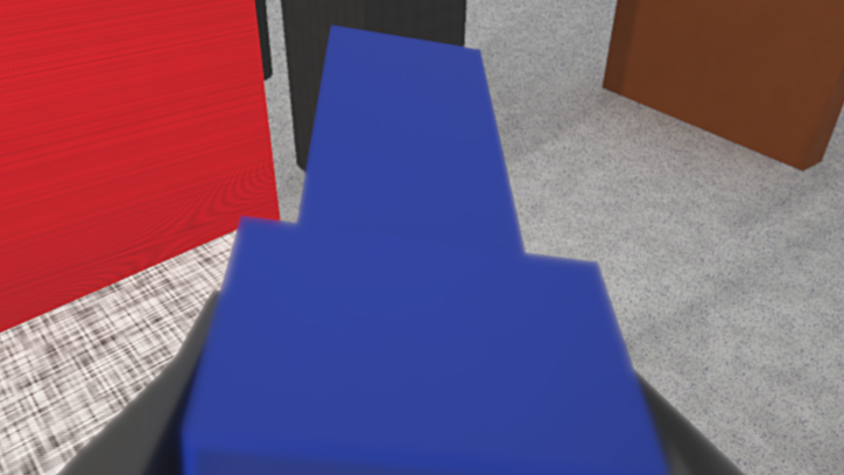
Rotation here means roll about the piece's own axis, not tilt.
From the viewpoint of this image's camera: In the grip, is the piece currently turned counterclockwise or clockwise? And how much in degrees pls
clockwise, 10°

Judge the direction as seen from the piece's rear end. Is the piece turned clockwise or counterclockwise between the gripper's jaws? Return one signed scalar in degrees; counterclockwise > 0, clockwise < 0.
-10
